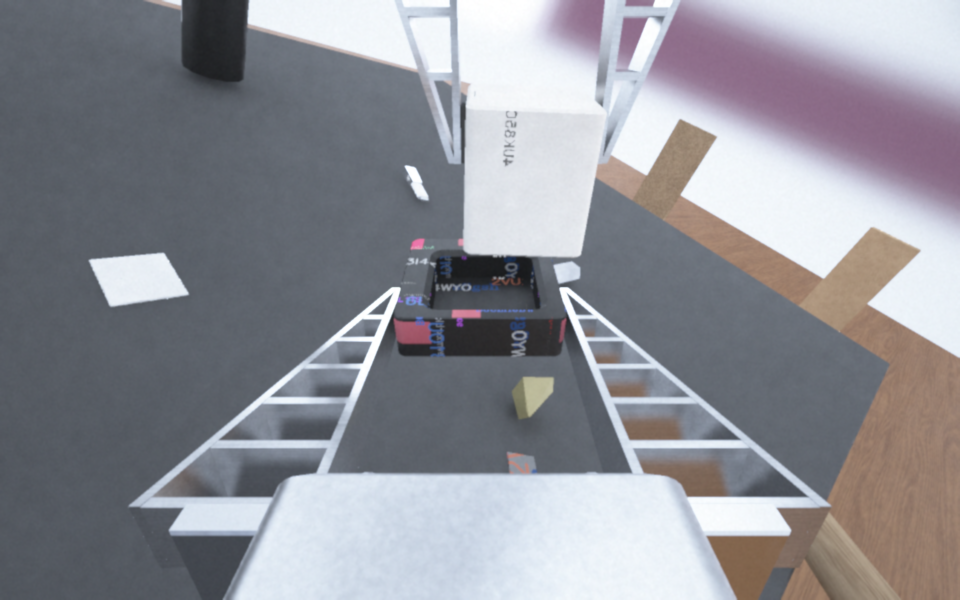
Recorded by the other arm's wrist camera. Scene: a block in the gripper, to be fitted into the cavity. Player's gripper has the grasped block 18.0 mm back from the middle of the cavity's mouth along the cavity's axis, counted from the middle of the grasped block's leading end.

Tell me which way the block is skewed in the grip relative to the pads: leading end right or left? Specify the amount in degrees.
2° left
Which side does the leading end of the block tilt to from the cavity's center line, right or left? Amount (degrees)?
2° left
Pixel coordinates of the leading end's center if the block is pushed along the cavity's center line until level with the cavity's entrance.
(516, 277)
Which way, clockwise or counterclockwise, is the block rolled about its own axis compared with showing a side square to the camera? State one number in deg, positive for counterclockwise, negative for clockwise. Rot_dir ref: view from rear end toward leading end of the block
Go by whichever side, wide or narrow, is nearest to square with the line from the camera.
6
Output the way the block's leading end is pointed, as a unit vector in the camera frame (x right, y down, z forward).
[-0.04, 0.83, 0.56]
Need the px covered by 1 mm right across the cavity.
2.8
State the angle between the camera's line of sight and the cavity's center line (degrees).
59
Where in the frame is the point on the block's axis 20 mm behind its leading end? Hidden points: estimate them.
(523, 173)
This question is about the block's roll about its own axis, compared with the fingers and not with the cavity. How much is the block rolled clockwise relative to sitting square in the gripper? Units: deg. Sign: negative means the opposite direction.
0
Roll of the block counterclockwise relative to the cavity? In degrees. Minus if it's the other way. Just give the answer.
0
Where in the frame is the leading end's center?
(518, 231)
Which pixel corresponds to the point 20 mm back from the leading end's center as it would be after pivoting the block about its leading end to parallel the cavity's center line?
(521, 172)
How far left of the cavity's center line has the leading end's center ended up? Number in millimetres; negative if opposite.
-11
